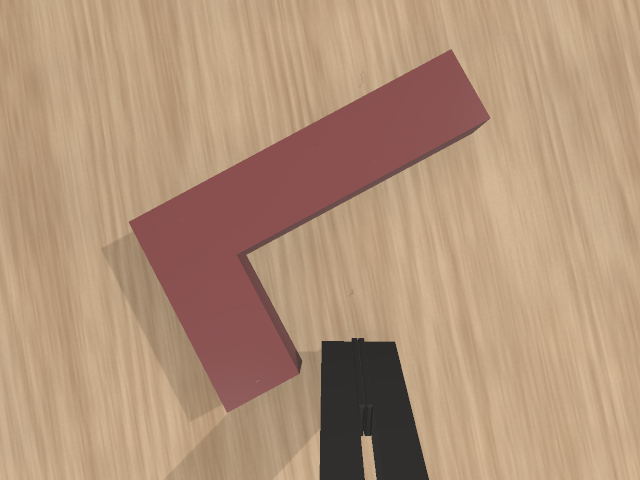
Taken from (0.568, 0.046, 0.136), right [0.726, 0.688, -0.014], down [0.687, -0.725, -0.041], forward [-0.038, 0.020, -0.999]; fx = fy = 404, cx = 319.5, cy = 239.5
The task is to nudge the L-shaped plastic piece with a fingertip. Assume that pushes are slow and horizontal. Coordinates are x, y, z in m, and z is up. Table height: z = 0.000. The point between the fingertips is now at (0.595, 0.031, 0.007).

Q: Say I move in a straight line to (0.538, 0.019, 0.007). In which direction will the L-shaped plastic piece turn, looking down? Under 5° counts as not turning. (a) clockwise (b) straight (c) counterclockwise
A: a

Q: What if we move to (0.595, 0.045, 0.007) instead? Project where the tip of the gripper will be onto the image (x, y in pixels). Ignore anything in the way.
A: (387, 319)
